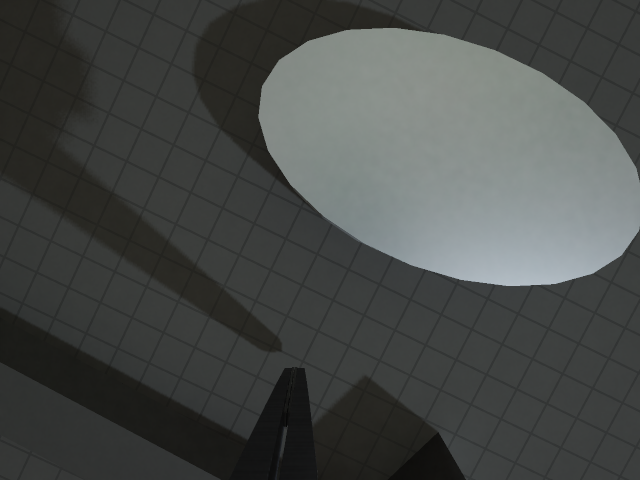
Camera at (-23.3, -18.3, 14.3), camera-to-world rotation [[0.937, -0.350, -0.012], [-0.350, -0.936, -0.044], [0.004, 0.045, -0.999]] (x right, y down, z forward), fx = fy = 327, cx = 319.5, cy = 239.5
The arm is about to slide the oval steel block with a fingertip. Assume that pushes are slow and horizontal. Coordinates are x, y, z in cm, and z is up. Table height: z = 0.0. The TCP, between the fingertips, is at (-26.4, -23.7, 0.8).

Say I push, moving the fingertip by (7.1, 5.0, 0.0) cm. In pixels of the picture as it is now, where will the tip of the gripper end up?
(414, 201)

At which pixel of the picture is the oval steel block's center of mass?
(439, 166)

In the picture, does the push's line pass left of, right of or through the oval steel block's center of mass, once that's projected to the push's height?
Through it

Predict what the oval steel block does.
It slides along with almost no turn.
